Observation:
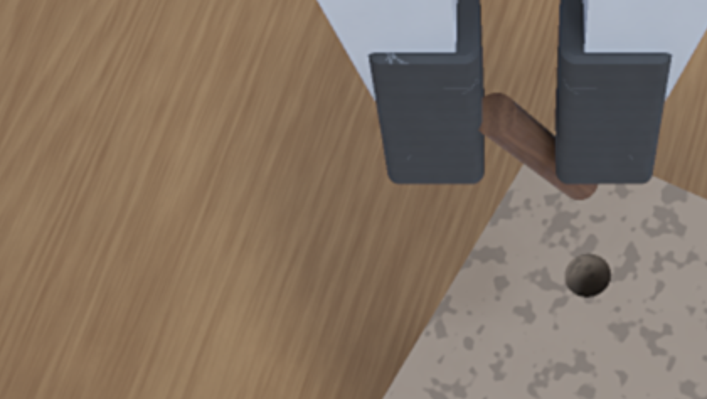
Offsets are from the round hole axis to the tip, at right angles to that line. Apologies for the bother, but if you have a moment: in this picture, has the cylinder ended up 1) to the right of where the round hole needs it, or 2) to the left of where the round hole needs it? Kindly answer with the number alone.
1
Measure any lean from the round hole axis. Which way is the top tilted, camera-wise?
Toward the camera.
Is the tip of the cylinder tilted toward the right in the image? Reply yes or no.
yes
